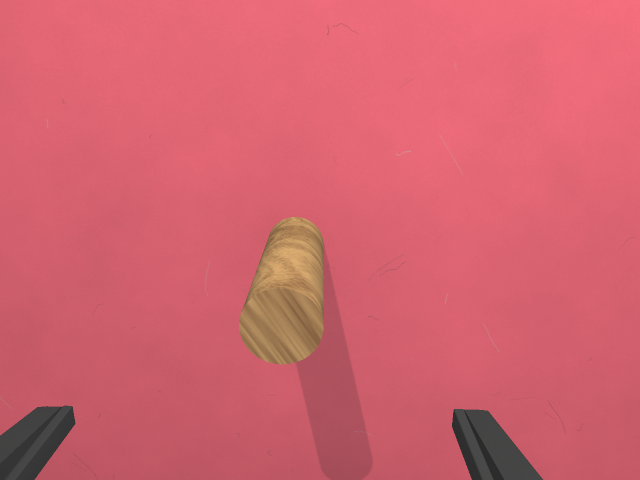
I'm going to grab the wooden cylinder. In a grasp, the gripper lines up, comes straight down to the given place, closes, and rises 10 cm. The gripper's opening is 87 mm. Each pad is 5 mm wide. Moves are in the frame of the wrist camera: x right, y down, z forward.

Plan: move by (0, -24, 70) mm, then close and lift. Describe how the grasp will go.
It's held firmly, and lifts cleanly.

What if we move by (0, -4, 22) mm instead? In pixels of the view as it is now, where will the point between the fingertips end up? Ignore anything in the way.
(272, 372)
